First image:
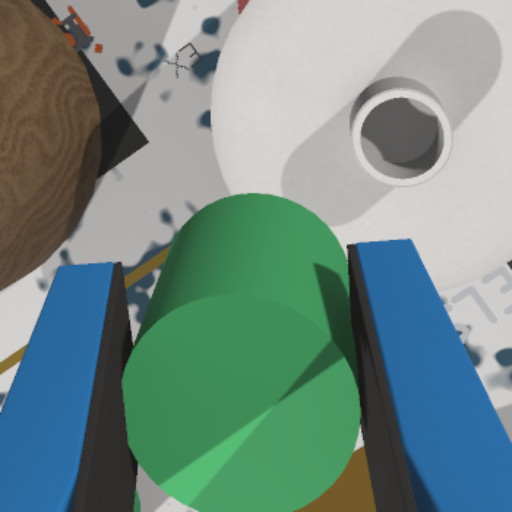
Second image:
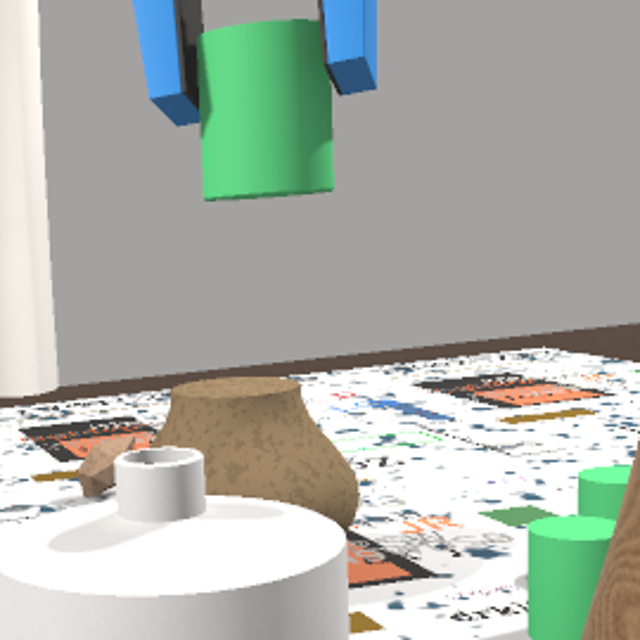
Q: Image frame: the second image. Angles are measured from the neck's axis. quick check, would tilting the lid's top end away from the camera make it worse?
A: yes
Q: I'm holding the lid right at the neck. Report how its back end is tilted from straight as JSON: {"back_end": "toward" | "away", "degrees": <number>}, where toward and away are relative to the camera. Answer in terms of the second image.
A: {"back_end": "away", "degrees": 2}
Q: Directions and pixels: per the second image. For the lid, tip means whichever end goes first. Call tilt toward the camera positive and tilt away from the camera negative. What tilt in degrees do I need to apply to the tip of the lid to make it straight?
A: -2°
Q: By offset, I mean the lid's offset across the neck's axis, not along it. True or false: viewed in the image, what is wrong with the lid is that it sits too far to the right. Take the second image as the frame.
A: True
